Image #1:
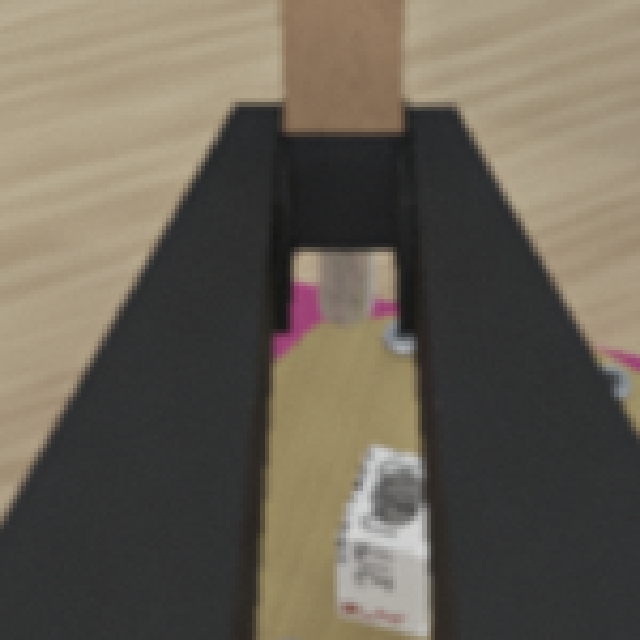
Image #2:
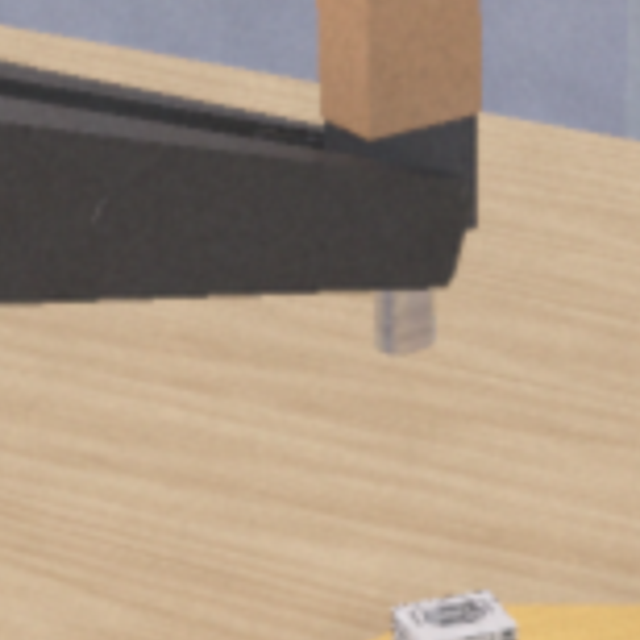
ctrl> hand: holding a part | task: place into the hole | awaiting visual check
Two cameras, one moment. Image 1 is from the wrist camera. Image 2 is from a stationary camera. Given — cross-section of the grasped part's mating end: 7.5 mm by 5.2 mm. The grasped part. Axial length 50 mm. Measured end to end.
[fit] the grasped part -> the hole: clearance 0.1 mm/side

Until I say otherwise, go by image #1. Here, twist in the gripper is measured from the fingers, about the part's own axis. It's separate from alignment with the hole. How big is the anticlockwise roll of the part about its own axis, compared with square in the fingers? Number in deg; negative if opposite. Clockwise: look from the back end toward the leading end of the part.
0
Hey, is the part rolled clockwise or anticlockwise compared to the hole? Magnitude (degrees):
16 degrees anticlockwise
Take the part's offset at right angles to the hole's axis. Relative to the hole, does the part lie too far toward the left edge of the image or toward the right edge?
It lies too far toward the left edge.
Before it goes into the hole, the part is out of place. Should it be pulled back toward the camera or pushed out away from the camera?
Pushed out
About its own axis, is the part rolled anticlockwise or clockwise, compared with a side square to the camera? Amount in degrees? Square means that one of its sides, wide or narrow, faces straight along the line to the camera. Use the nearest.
0 degrees
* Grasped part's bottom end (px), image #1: [345, 299]
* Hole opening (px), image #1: [397, 497]
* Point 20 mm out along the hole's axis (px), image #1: [401, 376]
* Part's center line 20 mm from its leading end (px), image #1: [344, 144]
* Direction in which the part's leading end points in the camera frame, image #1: [0.02, 0.79, 0.61]
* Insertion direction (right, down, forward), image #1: [0.02, 0.79, 0.62]
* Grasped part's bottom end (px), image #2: [405, 345]
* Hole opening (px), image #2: [454, 614]
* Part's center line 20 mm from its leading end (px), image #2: [402, 183]
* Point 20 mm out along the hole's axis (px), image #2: [451, 464]
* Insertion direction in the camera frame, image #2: [0.01, 0.91, 0.41]
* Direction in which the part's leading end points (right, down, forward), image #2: [0.00, 0.92, 0.40]
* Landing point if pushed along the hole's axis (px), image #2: [411, 602]
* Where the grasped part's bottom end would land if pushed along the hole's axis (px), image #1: [345, 514]
